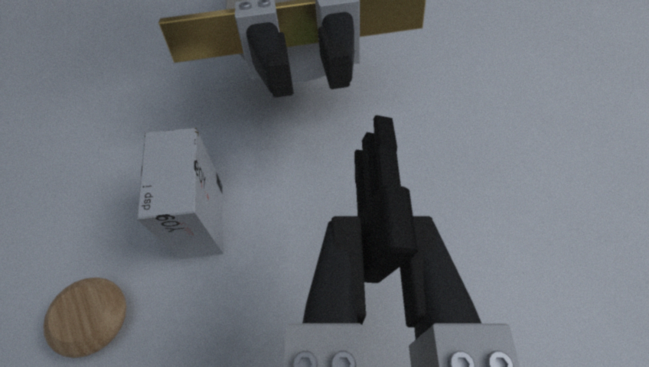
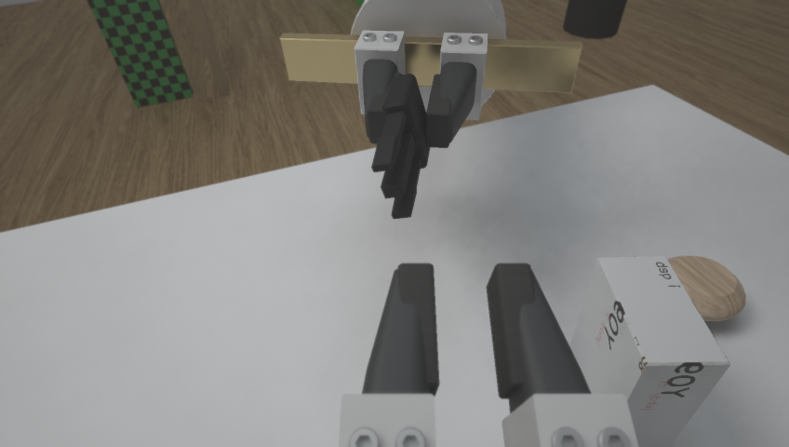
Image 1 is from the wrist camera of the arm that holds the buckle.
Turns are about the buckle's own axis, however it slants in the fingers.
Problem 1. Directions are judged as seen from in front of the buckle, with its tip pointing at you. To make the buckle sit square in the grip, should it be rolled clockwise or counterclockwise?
clockwise
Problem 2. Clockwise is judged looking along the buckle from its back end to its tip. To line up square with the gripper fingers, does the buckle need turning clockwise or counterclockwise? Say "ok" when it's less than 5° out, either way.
counterclockwise
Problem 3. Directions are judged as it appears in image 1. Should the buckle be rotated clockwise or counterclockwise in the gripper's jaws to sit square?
counterclockwise
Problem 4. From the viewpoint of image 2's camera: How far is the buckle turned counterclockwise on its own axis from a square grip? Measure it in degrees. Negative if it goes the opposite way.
15.1
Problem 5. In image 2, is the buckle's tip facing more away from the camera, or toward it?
toward
